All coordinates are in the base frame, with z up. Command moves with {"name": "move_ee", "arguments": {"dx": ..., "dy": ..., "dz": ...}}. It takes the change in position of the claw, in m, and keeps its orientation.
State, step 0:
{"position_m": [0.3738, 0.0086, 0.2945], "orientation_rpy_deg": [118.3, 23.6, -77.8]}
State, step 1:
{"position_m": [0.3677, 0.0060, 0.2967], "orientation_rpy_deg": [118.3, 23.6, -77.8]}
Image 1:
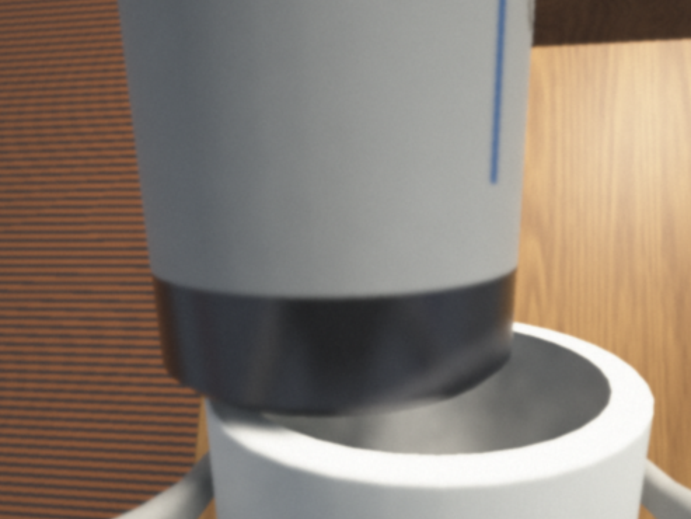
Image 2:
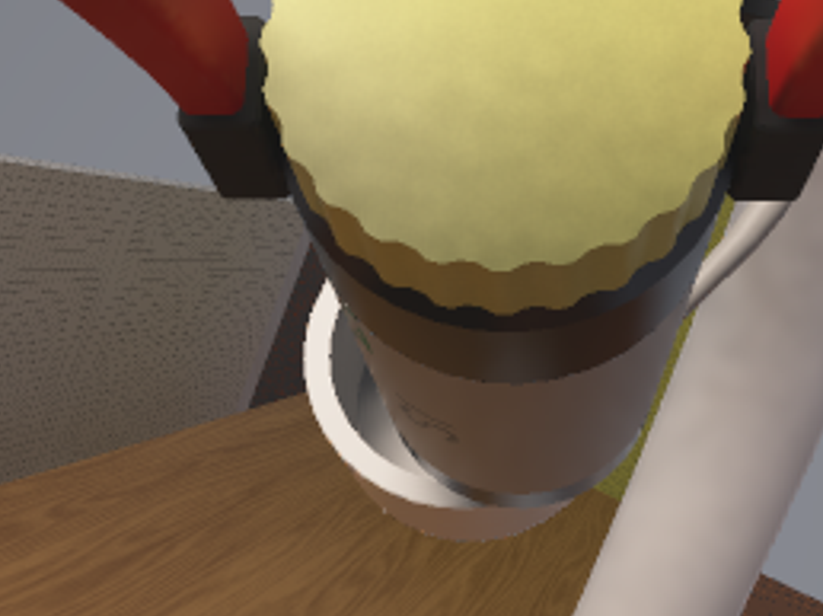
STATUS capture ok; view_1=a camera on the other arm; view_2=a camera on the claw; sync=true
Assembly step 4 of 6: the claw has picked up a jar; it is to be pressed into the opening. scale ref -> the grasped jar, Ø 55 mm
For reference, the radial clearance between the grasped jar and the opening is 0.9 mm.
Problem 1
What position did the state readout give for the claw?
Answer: [0.3677, 0.0060, 0.2967]
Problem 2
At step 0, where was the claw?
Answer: [0.3738, 0.0086, 0.2945]
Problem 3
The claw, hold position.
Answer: {"name": "move_ee", "arguments": {"dx": 0.0000, "dy": 0.0000, "dz": 0.0000}}
